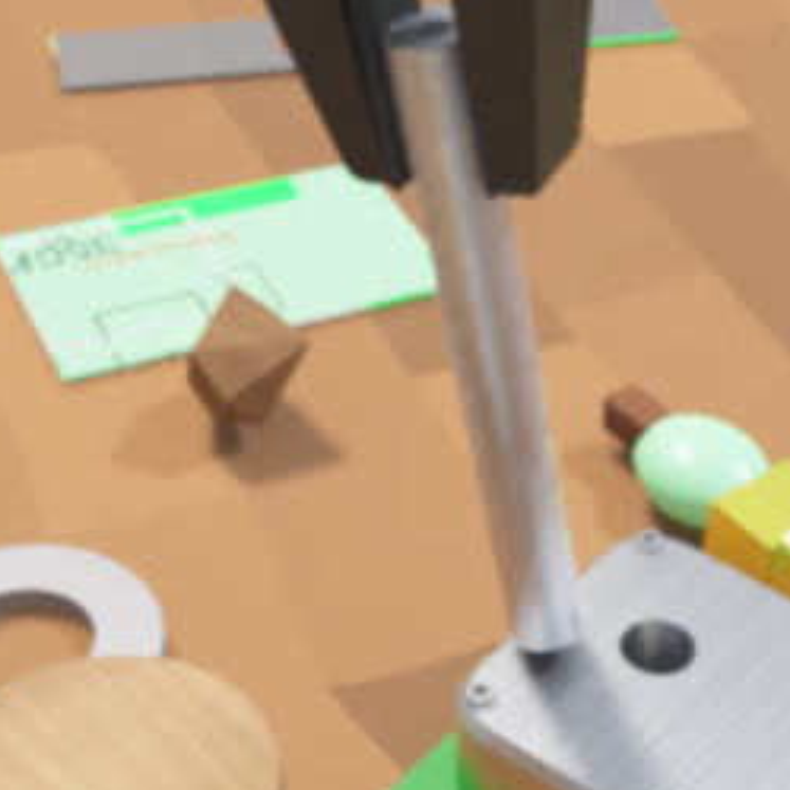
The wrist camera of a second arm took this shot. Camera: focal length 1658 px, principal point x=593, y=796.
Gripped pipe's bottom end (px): x=546, y=626
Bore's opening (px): x=657, y=647
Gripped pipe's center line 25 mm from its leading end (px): x=519, y=487
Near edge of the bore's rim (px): x=655, y=675
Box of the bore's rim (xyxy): [618, 619, 696, 675]
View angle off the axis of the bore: 44.8 degrees
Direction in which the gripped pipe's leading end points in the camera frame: [0.13, 0.68, 0.72]
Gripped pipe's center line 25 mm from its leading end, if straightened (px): x=555, y=495
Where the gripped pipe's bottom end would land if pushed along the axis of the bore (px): x=545, y=643
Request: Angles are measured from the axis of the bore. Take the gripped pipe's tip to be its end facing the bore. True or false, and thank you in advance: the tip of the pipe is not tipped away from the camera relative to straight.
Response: True
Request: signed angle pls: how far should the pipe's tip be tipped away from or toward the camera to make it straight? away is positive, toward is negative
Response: +3.4°
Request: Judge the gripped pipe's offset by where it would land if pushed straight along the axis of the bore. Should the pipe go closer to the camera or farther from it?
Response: Farther
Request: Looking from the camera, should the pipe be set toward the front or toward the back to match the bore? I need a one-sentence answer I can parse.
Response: It should be set toward the back.
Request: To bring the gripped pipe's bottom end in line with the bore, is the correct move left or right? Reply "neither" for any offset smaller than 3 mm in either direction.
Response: Right
